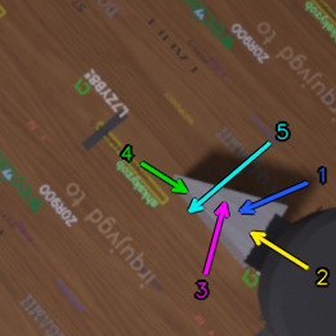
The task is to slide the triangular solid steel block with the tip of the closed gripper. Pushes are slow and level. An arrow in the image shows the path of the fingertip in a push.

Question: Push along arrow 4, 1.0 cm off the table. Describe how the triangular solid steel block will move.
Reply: It slides along with almost no turn.
